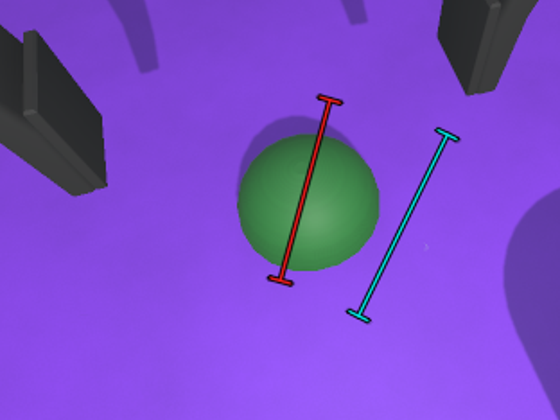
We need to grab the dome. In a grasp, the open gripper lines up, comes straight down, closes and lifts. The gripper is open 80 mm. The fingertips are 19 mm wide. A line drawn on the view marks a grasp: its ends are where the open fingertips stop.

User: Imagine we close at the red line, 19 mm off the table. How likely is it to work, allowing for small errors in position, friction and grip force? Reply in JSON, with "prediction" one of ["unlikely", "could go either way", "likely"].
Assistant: {"prediction": "unlikely"}
